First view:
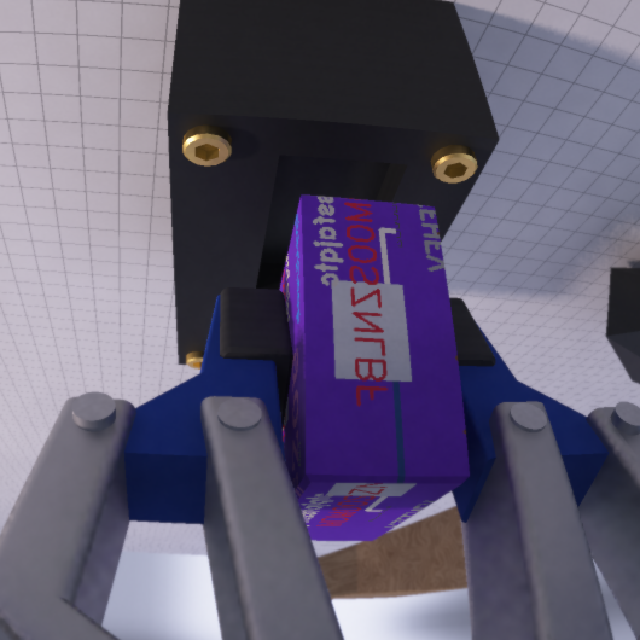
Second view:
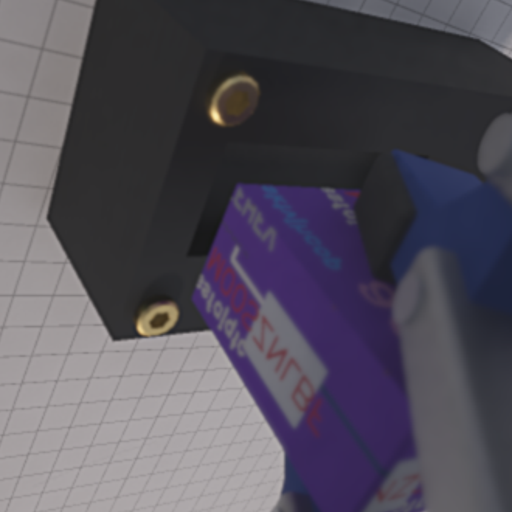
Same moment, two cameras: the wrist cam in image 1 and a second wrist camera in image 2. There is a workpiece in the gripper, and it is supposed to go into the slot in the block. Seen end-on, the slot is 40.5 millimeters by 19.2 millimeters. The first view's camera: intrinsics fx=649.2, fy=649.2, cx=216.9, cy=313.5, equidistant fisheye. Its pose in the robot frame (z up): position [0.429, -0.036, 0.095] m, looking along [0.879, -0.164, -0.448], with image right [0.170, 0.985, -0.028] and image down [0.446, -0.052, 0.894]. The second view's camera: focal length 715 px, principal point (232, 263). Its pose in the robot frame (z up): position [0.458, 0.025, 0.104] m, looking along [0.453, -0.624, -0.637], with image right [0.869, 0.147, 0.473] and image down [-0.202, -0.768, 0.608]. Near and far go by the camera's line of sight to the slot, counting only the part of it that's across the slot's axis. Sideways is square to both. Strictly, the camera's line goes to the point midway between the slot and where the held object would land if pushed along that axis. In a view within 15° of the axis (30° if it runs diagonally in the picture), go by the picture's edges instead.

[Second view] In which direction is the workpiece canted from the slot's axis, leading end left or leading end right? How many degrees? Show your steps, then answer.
Leading end at (330, 241)
10 mm back along its center line: (370, 287)
If it were straight, that would be at (372, 285)
The difference has a component of 2.9 px left
At about 7.65 px/mm, that's 2.9 / 7.65 = 0.4 mm
Its back end leans asin(0.4 / 10) = 2° that way, so its leading end points right
Final answer: right, 2 deg
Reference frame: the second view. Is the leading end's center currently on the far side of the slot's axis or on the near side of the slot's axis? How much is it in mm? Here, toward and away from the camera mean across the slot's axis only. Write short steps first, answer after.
The second view: leading end at (330, 241), slot at (314, 203)
The first view: leading end at (339, 276), slot at (321, 235)
Let g be the gap along the axis, d the offset away from the second view's camera, and s the offset to the right in the second view
s ≈ -2.2 mm
In the second view it looks 5.3 mm out along the axis: 0.78 g + 0.63 d + 0.01 s = 5.3
In the first view it looks 2.4 mm across the axis (right is positive): -0.7 d + 0.71 s = 2.4
Solving: g = 11.4 mm, d = -5.7 mm
Final answer: near side, 5.7 mm
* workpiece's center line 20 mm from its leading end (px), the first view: (345, 398)
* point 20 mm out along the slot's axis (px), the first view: (327, 342)
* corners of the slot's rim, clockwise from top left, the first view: (279, 155), (407, 164), (351, 294), (255, 290)
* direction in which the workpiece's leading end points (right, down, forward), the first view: [0.05, -0.87, 0.48]
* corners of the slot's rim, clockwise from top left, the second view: (227, 142), (428, 155), (379, 249), (185, 257)
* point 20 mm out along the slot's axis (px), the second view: (393, 283)
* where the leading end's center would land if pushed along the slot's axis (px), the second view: (287, 196)
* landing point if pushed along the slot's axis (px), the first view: (335, 216)
